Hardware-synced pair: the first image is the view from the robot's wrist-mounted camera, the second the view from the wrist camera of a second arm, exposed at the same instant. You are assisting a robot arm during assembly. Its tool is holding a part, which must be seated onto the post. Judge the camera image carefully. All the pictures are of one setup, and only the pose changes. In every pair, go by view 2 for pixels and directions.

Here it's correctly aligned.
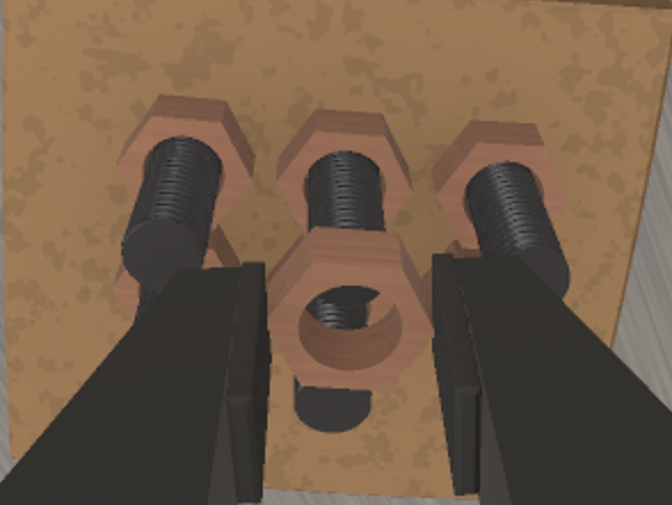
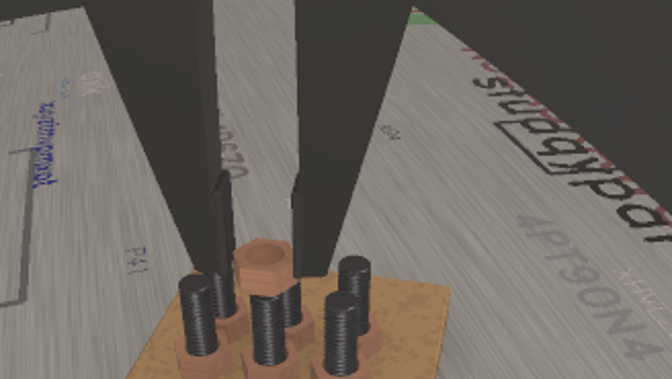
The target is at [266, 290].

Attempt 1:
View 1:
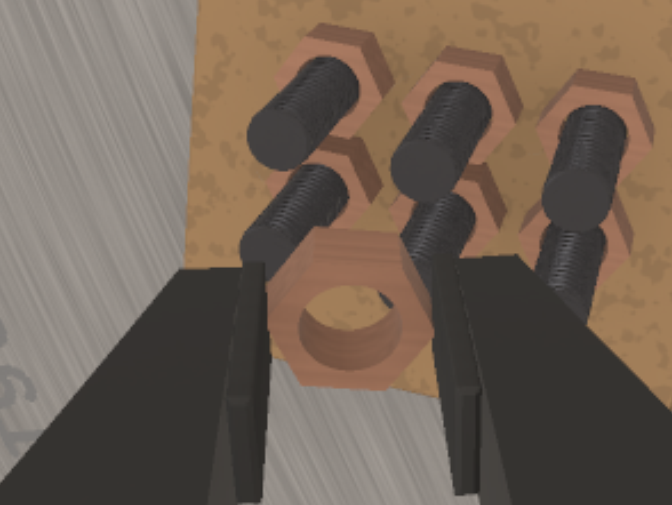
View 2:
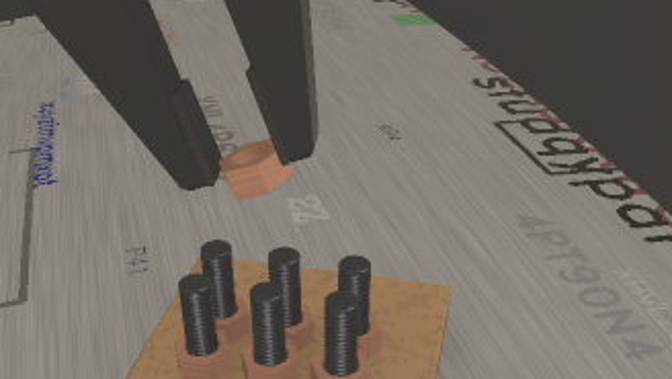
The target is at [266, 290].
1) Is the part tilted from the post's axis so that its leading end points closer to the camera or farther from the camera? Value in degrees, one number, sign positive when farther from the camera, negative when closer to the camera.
-5

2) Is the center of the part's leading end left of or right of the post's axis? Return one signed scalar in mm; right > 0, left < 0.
0
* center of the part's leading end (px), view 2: [261, 182]
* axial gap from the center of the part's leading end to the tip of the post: 27 mm

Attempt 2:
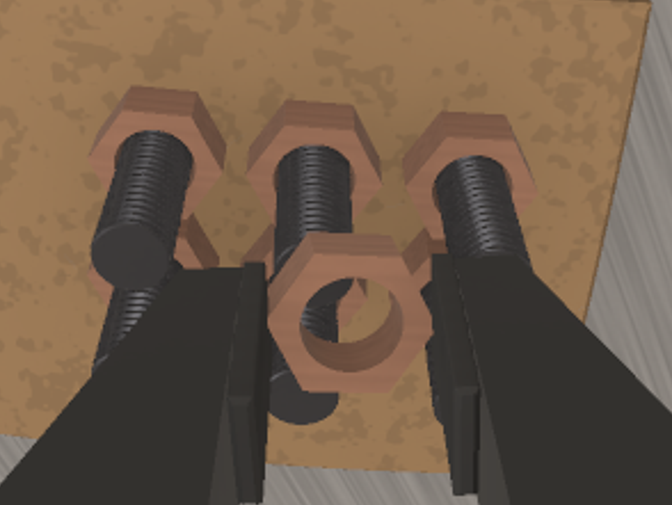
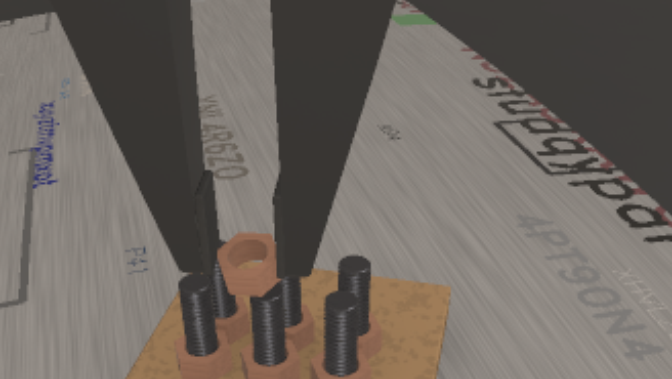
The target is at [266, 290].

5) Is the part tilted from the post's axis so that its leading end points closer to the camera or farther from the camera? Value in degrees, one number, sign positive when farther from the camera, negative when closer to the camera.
13

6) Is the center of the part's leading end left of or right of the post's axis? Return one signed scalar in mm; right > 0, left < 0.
-3
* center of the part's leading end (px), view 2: [253, 274]
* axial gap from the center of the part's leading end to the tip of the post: 4 mm

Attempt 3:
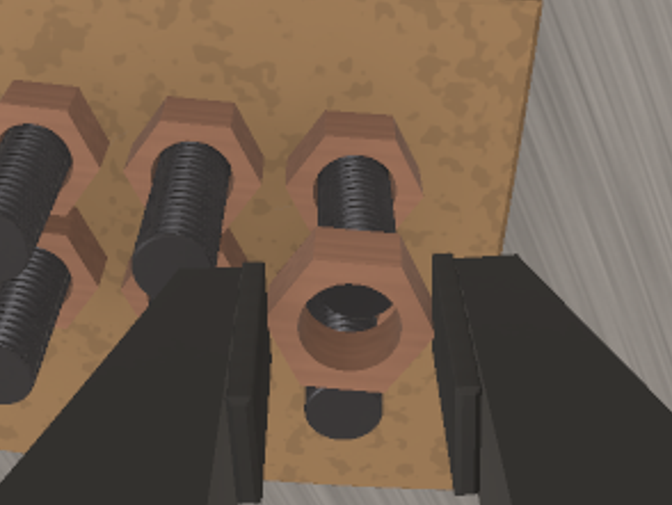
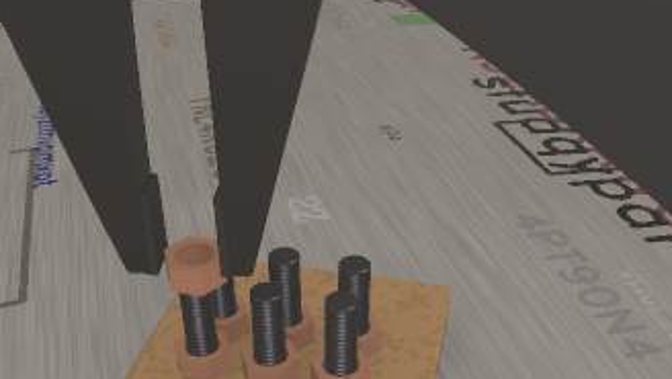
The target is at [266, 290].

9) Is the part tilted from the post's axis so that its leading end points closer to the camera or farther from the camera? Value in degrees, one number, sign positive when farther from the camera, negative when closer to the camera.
5

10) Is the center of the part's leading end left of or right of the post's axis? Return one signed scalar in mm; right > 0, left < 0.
-16
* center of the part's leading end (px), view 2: [196, 277]
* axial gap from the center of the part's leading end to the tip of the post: 2 mm

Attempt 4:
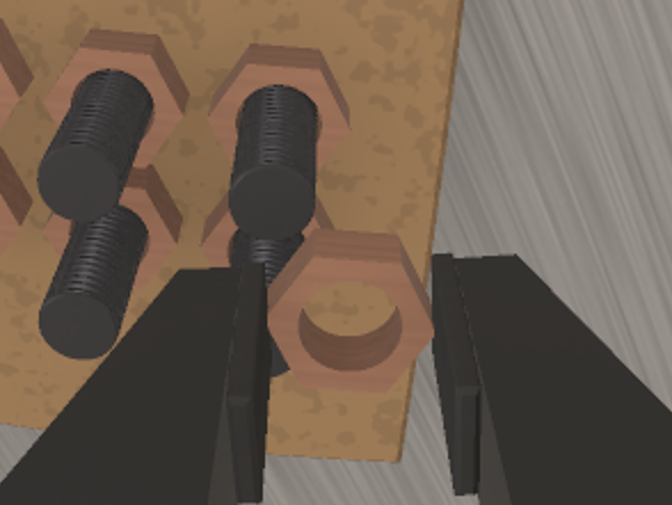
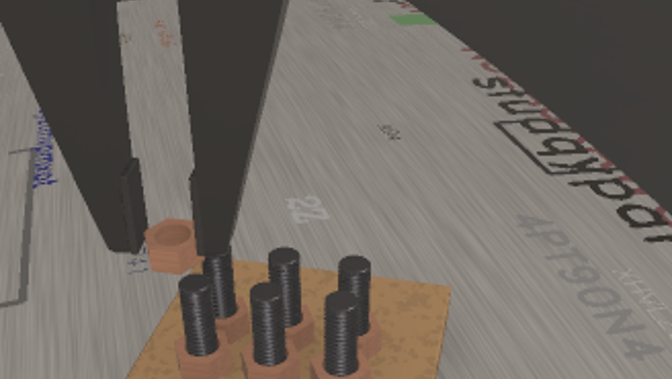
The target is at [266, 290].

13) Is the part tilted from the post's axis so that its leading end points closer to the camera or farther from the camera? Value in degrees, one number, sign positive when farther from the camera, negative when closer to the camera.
5

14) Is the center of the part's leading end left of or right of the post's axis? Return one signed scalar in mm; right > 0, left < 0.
-20
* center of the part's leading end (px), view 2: [175, 257]
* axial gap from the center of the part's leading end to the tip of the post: 1 mm

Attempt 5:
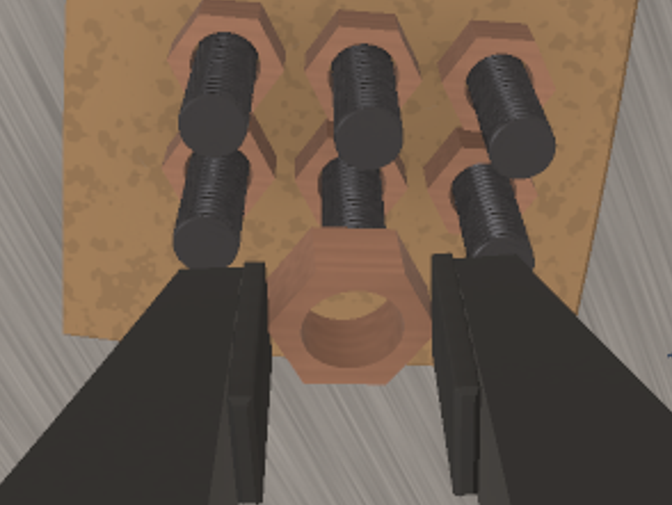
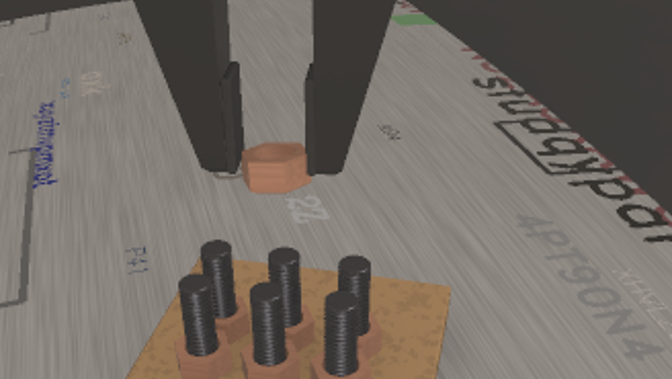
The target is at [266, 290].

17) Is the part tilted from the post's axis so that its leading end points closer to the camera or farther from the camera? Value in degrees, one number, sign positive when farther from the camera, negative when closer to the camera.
-7

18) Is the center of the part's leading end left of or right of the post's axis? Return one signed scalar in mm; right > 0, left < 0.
3
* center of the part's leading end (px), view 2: [277, 182]
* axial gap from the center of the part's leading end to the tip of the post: 27 mm
